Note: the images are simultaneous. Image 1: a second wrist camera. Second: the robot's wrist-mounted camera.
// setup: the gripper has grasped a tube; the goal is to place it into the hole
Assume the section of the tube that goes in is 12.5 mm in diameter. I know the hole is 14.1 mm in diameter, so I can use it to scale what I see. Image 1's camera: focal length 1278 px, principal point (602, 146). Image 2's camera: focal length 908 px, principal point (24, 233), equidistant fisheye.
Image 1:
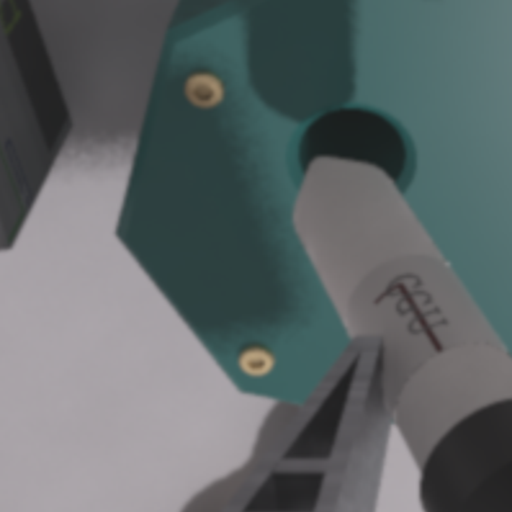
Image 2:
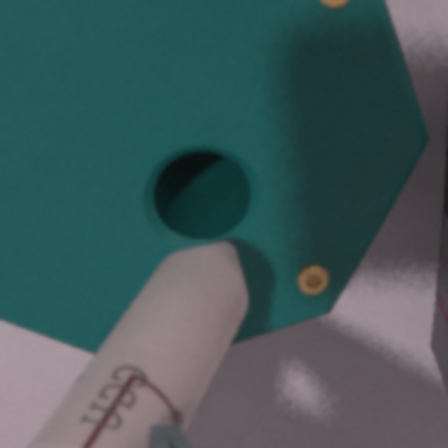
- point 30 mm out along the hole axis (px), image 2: (208, 317)
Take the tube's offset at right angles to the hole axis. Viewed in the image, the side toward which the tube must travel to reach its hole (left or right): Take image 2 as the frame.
Left
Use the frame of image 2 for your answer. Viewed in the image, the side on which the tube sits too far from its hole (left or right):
Right
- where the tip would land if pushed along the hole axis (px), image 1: (325, 137)
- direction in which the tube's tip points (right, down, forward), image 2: [0.46, -0.45, 0.77]
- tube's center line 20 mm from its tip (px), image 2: (177, 330)
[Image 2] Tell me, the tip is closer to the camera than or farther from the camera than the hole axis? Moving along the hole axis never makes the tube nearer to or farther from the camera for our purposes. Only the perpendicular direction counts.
farther
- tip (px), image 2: (225, 251)
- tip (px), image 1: (321, 167)
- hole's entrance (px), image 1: (351, 160)
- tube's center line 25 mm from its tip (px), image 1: (381, 268)
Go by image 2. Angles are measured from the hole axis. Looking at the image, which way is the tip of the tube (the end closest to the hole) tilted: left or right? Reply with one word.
right
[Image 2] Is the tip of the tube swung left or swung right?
It's swung right.
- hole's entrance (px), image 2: (202, 201)
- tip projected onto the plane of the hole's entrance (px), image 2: (222, 224)
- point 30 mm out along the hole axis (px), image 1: (339, 293)
